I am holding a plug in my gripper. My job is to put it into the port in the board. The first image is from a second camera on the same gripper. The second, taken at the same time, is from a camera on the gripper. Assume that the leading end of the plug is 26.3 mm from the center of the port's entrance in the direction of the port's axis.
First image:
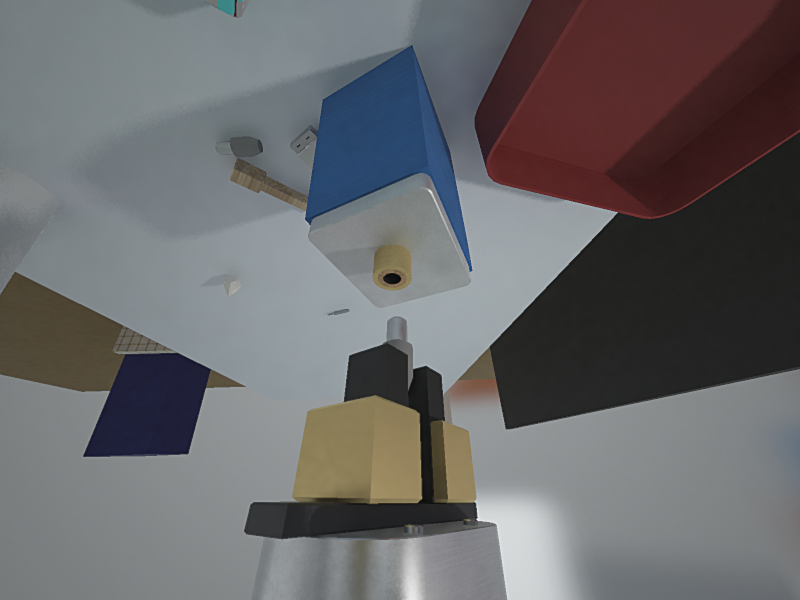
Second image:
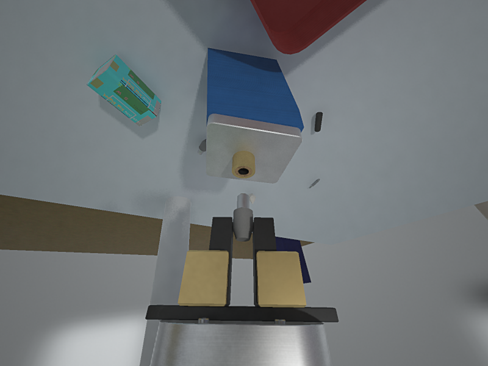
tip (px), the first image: [397, 319]
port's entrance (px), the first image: [392, 278]
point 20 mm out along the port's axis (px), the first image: [391, 310]
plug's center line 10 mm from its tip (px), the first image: [396, 339]
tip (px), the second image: [243, 195]
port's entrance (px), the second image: [243, 171]
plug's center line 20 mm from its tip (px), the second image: [243, 219]
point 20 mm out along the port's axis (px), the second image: [243, 191]
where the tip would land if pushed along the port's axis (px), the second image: [243, 168]
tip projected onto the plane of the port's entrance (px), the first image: [397, 276]
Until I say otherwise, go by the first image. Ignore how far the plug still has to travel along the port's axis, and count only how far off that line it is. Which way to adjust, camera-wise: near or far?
Far.
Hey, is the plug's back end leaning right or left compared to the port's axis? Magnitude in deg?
0°
